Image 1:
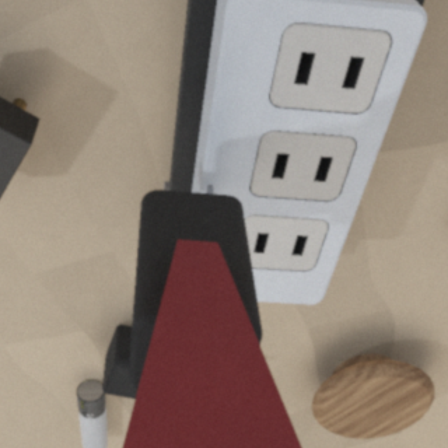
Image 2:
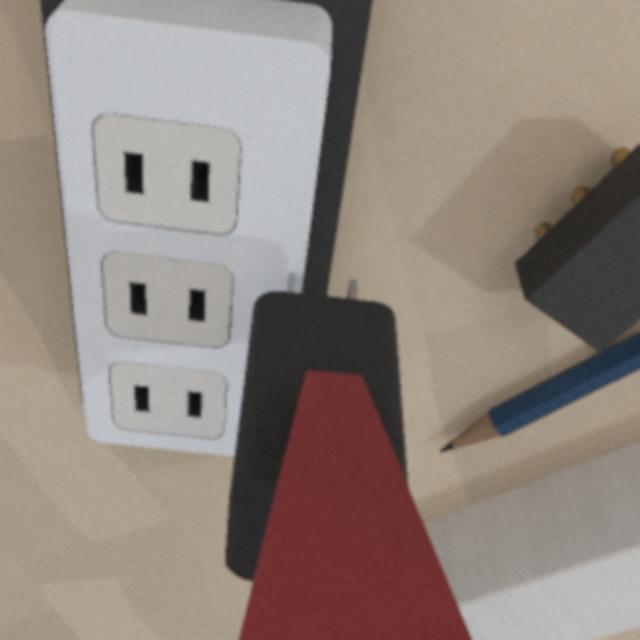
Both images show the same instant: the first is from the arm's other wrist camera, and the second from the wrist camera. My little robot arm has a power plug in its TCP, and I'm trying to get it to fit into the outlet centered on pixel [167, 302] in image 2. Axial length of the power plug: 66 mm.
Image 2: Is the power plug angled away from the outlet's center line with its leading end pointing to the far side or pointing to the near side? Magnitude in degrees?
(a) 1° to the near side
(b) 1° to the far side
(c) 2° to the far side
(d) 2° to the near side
d
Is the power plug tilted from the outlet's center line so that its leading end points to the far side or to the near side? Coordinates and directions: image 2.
near side
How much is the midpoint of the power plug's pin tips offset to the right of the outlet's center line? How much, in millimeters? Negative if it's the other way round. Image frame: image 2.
31.5
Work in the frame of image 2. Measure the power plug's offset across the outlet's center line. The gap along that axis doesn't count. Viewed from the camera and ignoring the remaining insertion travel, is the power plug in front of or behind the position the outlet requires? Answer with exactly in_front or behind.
in_front
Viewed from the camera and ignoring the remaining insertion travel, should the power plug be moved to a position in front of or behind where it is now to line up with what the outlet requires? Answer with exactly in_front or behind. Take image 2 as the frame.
behind
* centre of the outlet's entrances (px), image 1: (301, 167)
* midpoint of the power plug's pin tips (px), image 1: (187, 191)
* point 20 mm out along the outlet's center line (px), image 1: (314, 209)
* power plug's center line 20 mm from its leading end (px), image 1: (188, 231)
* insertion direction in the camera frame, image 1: [-0.02, -0.69, 0.72]
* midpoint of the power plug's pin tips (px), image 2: (321, 287)
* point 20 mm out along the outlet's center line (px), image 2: (151, 359)
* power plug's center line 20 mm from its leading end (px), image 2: (319, 348)
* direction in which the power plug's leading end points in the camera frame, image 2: [0.03, -0.71, 0.70]
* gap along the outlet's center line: 1.9 mm
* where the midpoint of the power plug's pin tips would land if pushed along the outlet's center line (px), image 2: (321, 282)
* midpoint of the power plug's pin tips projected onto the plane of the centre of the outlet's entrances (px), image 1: (187, 187)
